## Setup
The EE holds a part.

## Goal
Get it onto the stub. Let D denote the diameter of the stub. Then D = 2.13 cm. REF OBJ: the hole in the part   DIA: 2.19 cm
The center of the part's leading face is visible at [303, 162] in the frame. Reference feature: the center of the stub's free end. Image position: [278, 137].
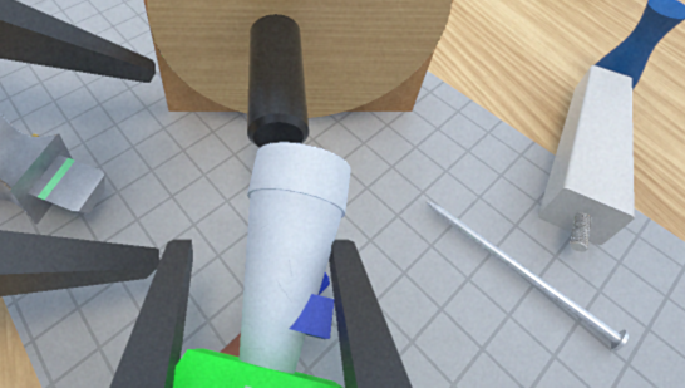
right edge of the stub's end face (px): [303, 136]
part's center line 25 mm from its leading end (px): [289, 238]
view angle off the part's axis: 70°
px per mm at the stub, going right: 3.0
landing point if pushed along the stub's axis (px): [301, 143]
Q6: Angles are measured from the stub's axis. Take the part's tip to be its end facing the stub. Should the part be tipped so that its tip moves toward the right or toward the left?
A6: Its tip should move toward the left.
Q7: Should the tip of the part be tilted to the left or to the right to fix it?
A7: The tip should be tilted to the left.
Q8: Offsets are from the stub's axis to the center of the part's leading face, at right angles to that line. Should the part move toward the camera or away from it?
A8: toward
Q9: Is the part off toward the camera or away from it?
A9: away
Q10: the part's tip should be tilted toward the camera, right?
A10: no
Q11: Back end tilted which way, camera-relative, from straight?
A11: Away from the camera.
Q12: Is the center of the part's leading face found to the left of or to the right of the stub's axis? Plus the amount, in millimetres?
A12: 7.9 mm right
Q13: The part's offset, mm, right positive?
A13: 7.9 mm
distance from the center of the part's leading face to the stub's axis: 8.9 mm
